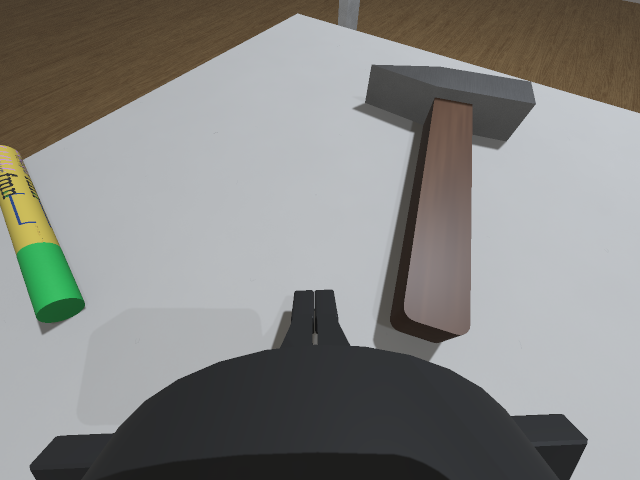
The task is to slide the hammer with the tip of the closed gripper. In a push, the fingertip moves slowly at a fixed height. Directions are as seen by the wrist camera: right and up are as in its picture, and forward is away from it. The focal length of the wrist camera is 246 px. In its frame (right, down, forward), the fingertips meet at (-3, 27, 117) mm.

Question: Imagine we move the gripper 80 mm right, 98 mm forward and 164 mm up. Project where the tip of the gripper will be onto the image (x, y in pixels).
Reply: (408, 83)

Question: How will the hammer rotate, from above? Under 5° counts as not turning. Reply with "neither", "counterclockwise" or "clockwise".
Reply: clockwise

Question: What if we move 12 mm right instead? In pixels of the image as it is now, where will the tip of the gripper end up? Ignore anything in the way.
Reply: (340, 297)
